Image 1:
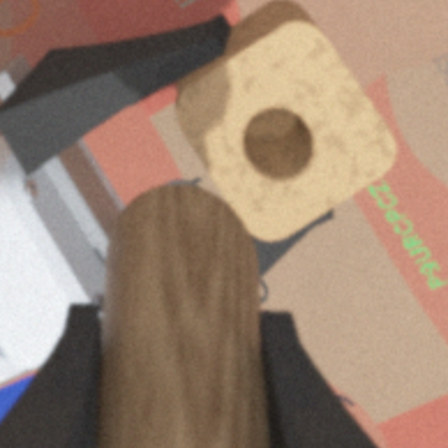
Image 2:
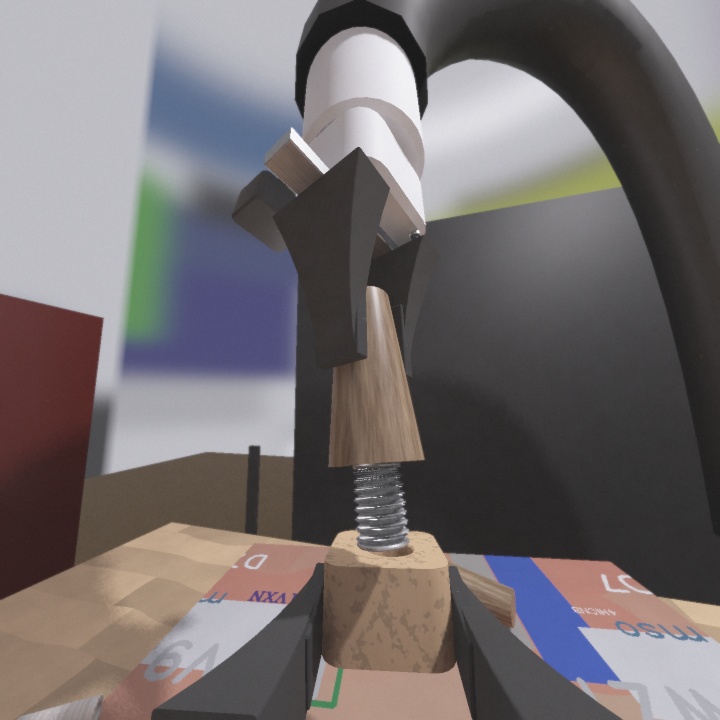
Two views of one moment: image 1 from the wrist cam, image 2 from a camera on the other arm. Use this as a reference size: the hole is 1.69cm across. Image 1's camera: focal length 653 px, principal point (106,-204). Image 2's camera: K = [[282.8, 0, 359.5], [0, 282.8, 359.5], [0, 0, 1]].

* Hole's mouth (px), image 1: (278,143)
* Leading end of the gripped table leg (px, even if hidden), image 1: (181,213)
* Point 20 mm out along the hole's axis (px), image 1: (292,185)
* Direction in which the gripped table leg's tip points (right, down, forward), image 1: [0.11, 0.16, 0.98]
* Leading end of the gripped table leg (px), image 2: (383,544)
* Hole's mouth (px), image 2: (390,548)
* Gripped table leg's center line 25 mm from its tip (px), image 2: (375,454)
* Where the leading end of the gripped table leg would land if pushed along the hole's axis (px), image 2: (384,579)
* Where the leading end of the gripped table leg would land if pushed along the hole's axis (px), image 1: (181,194)
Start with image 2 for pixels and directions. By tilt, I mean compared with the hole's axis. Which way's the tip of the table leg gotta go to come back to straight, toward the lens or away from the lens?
Away
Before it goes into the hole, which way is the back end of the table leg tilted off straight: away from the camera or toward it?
The back end is tilted 3° away from the camera.
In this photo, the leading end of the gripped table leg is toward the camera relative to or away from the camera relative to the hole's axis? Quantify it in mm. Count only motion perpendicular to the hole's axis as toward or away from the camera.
27.0 mm toward
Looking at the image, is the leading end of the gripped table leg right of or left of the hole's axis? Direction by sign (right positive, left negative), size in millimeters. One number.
-2.2
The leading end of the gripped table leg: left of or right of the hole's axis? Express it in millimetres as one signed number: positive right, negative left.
-2.2
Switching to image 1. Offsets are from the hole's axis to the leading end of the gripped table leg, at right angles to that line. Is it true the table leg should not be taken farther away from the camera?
Yes
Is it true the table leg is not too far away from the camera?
No
